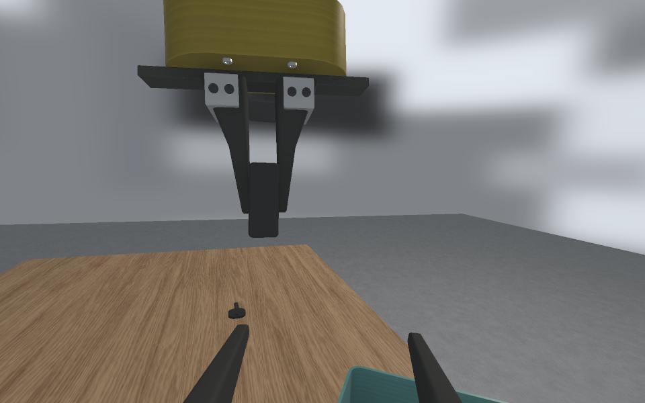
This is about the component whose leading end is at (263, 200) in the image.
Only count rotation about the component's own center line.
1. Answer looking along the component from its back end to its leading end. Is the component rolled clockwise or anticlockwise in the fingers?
Anticlockwise
